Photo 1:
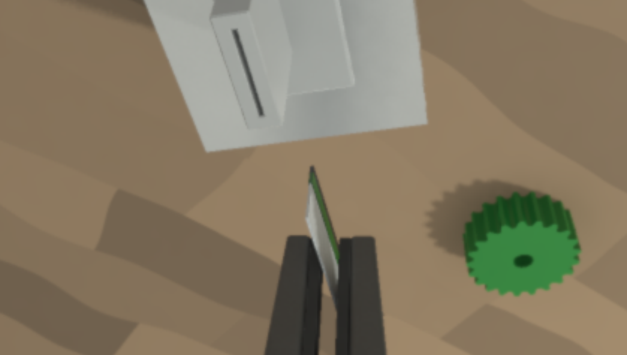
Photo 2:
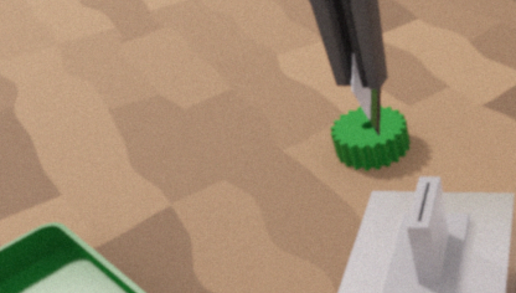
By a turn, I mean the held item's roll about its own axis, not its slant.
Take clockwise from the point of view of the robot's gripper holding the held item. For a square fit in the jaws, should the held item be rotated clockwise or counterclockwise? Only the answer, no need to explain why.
clockwise
